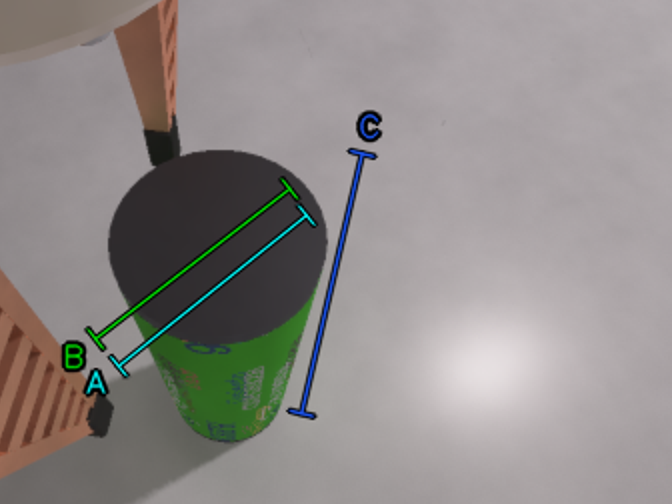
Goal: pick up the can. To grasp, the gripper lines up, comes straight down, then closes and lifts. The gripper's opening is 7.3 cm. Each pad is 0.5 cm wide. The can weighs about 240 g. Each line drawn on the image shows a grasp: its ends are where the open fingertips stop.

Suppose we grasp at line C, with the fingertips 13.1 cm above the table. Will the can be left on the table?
Yes
